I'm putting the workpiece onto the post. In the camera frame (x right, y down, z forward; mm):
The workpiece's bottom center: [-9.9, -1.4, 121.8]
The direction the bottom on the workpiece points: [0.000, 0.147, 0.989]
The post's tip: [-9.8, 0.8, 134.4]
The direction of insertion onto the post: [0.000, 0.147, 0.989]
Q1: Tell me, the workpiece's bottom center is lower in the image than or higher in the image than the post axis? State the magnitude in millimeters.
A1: 0 mm

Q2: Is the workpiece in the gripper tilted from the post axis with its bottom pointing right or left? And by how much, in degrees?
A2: 0°

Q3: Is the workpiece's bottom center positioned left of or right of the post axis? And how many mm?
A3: 0 mm

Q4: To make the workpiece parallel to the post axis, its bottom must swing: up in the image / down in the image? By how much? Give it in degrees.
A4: 0°
